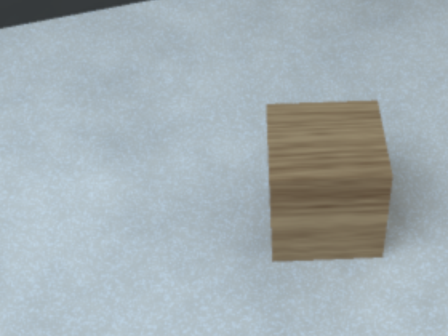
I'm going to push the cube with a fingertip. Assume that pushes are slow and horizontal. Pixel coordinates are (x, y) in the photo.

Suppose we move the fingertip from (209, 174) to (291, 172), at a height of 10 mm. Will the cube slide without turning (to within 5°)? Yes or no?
No
